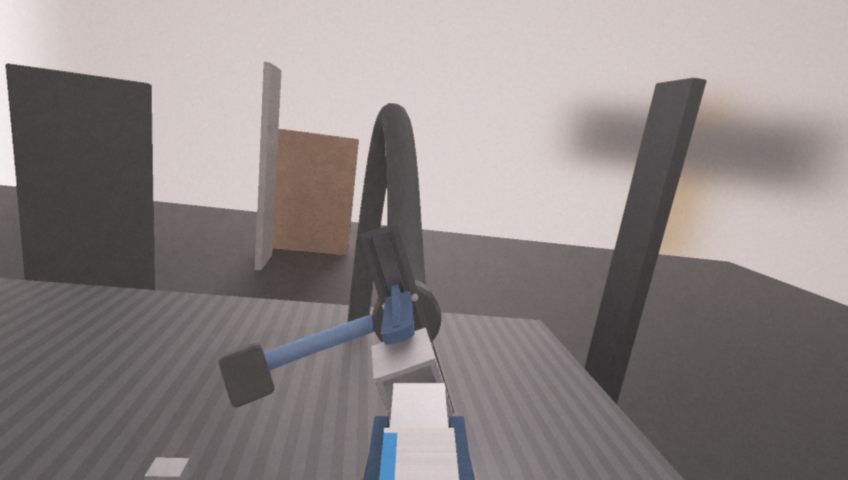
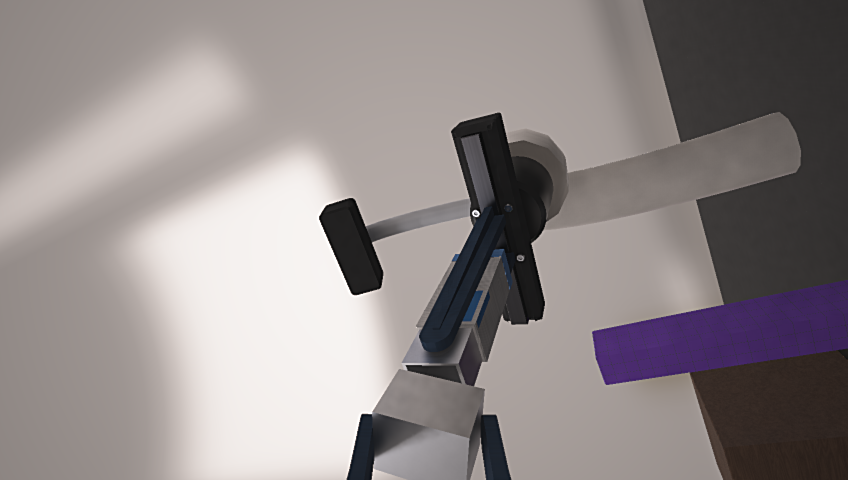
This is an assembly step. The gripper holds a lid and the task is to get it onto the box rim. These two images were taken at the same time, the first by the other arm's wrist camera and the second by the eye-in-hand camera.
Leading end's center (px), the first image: (416, 400)
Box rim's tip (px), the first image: (419, 411)
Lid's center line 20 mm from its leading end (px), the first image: (410, 370)
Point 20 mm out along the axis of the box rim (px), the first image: (419, 375)
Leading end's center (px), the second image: (439, 405)
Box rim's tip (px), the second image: (435, 380)
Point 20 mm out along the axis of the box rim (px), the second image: (417, 421)
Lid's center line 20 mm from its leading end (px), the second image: (421, 447)
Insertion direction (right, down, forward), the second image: [0.34, -0.47, 0.81]
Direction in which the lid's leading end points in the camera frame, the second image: [0.33, -0.34, 0.88]
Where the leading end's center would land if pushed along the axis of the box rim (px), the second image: (450, 378)
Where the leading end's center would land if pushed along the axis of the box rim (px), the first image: (416, 426)
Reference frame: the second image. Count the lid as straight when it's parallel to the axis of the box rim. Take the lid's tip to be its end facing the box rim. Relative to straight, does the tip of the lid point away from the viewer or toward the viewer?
away
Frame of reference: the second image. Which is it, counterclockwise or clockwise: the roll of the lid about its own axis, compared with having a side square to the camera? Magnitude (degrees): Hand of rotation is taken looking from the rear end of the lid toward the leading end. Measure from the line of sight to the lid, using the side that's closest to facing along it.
Counterclockwise, 16°
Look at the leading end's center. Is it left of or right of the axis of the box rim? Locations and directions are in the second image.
Right
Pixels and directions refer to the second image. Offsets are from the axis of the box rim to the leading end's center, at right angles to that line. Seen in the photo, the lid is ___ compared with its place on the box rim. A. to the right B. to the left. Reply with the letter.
A
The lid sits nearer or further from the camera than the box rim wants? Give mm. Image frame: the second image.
Nearer, 4 mm.
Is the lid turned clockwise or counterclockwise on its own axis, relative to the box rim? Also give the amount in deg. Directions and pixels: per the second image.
Clockwise, 16°
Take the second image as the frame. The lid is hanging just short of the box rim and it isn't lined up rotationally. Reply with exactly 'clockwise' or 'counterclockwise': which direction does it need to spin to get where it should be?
counterclockwise
